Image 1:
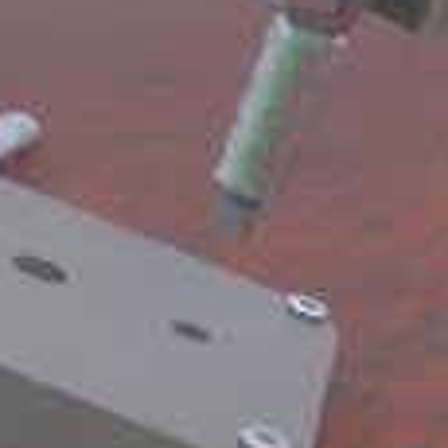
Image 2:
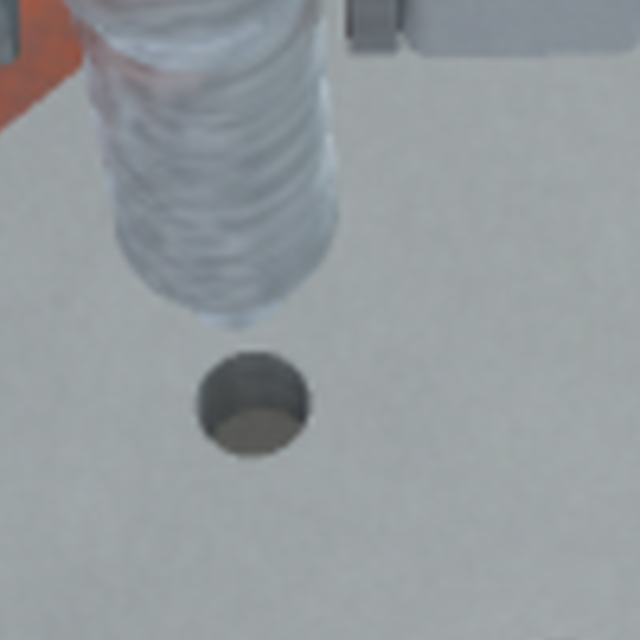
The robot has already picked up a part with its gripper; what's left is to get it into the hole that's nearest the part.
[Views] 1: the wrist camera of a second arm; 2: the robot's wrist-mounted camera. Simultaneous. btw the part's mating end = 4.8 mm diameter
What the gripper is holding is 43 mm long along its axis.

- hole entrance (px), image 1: (190, 331)
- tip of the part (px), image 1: (229, 235)
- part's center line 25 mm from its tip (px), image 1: (302, 50)
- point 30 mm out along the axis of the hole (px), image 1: (276, 118)
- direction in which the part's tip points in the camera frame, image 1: [-0.35, 0.86, 0.37]
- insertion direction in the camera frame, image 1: [-0.35, 0.86, 0.37]
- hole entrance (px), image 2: (253, 404)
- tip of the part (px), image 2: (235, 281)
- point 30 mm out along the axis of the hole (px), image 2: (213, 110)
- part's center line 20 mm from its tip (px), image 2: (205, 65)
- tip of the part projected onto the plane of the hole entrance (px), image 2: (252, 404)
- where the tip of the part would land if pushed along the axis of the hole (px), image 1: (191, 331)

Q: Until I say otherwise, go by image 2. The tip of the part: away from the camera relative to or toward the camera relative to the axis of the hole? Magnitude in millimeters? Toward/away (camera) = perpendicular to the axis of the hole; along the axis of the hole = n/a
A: 0.0 mm
